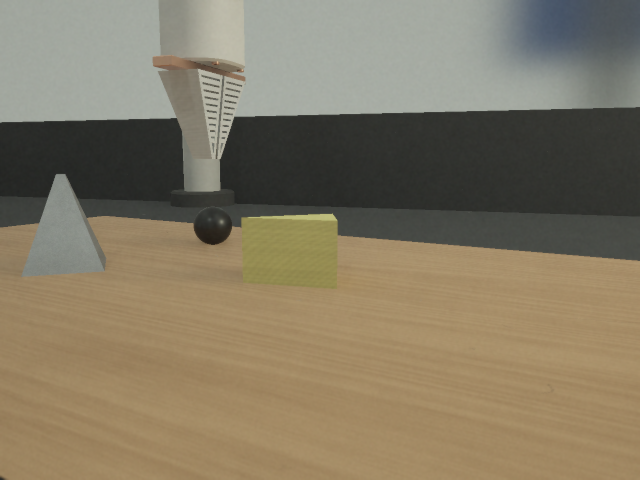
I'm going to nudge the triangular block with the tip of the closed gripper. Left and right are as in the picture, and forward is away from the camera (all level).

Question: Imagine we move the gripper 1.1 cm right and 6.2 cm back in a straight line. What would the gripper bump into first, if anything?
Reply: Nothing
